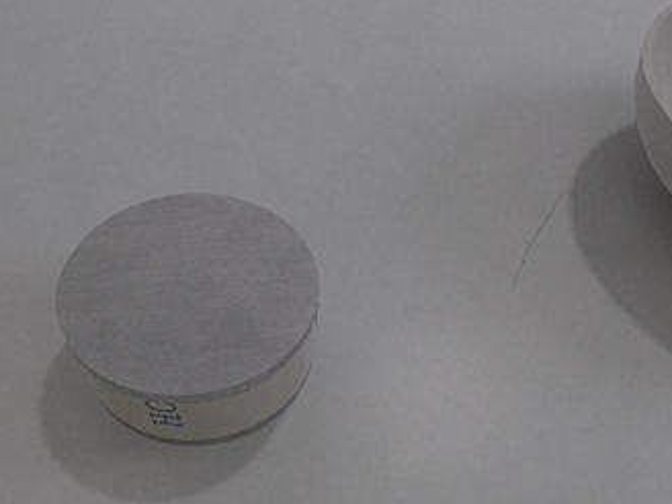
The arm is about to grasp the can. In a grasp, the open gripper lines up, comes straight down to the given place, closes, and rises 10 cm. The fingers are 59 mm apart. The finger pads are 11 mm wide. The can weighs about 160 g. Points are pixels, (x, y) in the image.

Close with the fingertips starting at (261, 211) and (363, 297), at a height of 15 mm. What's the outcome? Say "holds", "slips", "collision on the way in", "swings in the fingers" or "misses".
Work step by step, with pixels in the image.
Way in: clear.
Between the pads: nothing. They close 5 mm to the side of it.
Answer: misses
